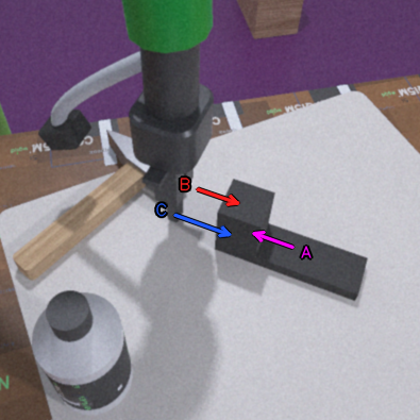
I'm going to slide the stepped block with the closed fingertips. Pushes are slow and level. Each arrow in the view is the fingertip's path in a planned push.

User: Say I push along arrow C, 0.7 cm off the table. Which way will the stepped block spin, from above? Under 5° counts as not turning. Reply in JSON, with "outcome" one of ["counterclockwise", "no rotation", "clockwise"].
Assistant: {"outcome": "no rotation"}
